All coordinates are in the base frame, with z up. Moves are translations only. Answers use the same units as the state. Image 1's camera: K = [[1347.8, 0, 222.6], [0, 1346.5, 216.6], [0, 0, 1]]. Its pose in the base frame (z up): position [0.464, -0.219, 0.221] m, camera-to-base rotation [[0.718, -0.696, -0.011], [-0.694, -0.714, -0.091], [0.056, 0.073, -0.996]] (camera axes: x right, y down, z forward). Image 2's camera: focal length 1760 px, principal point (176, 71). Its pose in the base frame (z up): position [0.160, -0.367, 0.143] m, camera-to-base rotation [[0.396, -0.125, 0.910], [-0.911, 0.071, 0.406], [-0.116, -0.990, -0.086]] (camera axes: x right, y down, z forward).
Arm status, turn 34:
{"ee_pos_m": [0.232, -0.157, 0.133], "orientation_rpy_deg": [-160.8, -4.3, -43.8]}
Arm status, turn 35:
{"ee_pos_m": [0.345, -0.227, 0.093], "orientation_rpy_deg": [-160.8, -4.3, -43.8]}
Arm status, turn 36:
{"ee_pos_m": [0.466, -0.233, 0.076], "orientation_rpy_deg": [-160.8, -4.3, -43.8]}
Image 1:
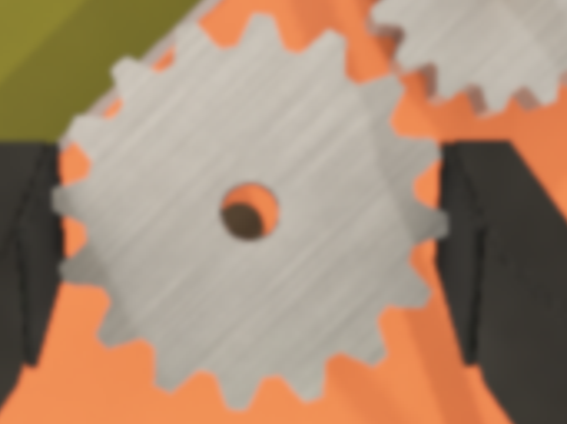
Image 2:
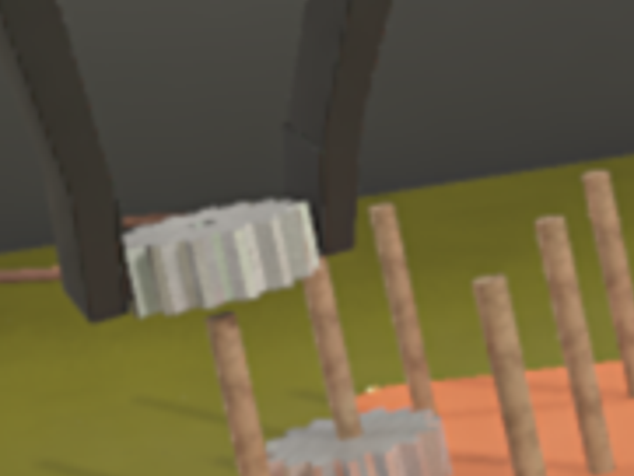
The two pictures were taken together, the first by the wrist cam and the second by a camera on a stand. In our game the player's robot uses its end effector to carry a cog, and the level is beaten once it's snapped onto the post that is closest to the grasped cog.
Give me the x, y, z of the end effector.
[0.466, -0.233, 0.076]
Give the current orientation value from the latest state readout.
[-160.8, -4.3, -43.8]
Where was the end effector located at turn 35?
[0.345, -0.227, 0.093]
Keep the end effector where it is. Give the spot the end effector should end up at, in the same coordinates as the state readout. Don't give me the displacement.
[0.466, -0.233, 0.076]
